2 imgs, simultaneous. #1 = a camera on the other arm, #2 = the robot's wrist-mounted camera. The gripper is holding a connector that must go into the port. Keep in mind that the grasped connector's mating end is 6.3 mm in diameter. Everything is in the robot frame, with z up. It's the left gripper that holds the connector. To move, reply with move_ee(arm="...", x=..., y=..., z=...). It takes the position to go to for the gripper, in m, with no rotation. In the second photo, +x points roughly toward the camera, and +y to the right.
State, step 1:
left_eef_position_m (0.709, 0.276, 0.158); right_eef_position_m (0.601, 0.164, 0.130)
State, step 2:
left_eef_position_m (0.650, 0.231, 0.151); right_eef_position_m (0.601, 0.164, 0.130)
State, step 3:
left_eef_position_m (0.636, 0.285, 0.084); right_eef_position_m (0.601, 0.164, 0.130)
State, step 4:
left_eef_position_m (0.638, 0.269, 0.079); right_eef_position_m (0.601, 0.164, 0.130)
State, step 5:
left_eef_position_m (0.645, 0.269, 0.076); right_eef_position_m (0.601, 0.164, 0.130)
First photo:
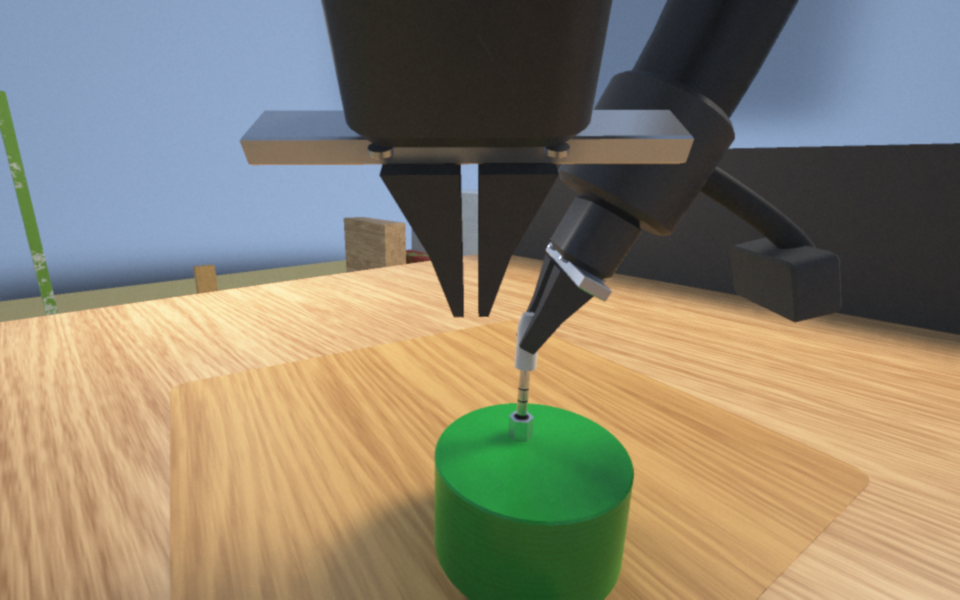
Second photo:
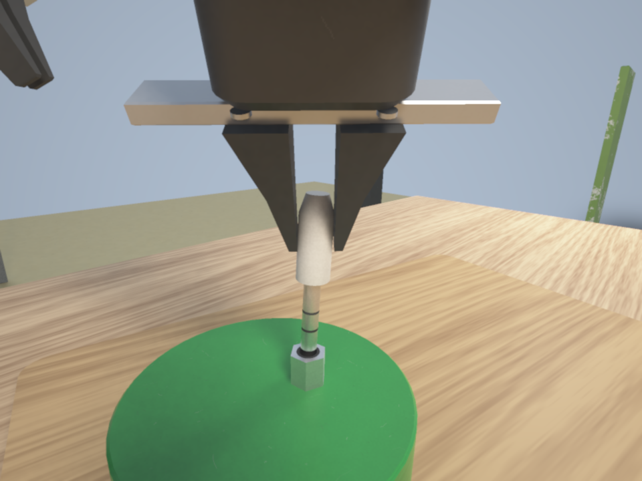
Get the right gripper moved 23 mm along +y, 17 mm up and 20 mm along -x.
move_ee(arm="right", x=0.581, y=0.187, z=0.147)
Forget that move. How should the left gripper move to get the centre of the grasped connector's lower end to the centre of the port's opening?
move_ee(arm="left", x=0.645, y=0.269, z=0.075)
